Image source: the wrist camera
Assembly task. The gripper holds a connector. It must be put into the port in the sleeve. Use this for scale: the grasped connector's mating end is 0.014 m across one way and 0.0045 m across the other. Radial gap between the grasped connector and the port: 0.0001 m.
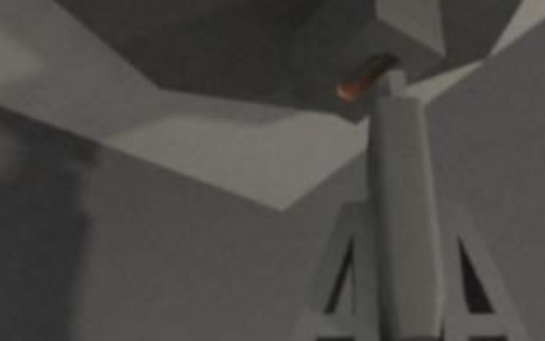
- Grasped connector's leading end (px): (389, 96)
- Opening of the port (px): (365, 75)
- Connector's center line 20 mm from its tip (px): (397, 185)
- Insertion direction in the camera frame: [0.00, -0.89, 0.46]
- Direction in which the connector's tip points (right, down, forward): [-0.03, -0.87, 0.50]
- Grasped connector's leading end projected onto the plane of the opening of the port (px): (388, 83)

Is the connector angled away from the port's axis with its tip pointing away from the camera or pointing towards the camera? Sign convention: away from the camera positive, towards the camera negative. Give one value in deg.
2

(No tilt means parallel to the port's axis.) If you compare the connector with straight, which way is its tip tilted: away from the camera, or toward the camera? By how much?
Away from the camera, 2 degrees

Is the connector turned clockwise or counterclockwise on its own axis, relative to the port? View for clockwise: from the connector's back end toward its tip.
Counterclockwise

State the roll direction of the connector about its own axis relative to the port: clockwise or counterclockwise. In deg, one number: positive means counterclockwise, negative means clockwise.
37

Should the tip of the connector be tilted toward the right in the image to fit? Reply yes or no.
yes

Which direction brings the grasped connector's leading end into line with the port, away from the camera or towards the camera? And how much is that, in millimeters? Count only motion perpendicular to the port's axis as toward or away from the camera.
2.7 mm towards
